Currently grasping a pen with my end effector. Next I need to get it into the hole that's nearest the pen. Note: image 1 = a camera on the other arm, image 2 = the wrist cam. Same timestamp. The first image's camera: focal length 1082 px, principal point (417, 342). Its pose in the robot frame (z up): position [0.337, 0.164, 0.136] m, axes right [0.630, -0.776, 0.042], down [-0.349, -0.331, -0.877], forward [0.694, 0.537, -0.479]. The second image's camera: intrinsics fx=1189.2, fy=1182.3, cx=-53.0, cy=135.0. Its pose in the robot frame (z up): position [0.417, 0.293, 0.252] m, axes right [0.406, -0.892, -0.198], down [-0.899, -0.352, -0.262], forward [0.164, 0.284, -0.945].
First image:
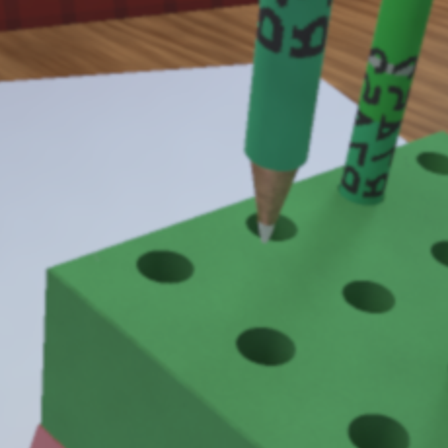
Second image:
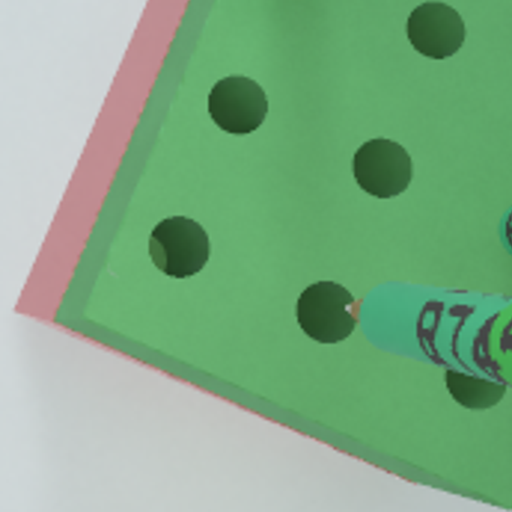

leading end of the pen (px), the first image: (264, 241)

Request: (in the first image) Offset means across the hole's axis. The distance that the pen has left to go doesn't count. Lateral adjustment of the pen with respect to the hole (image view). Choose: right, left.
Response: Right

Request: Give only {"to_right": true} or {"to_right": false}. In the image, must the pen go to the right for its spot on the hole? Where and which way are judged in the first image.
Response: {"to_right": true}
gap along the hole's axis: 20 mm
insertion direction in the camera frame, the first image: [-0.24, 0.77, 0.60]

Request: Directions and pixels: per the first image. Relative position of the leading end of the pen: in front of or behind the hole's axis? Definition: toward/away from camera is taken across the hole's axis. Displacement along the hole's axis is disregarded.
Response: behind

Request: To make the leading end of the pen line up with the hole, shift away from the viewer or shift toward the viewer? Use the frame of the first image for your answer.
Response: toward
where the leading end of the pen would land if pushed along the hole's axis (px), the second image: (304, 310)
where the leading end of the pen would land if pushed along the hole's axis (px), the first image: (246, 337)
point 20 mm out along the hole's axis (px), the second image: (373, 309)

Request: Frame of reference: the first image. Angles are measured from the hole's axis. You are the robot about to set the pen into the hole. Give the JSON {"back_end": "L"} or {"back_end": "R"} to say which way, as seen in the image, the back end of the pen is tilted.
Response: {"back_end": "L"}

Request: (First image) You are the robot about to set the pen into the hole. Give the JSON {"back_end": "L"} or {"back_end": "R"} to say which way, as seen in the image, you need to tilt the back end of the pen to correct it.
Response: {"back_end": "R"}
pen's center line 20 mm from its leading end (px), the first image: (278, 135)
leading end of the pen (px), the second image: (349, 307)
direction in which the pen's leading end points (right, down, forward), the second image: [-0.02, 0.07, 1.00]
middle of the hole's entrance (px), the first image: (266, 346)
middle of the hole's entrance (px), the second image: (327, 312)
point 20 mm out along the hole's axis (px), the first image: (285, 250)

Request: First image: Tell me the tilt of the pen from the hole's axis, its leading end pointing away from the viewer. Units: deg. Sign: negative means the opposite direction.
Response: +5

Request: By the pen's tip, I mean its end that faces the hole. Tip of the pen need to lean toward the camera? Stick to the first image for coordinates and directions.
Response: Yes
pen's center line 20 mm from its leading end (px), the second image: (403, 318)
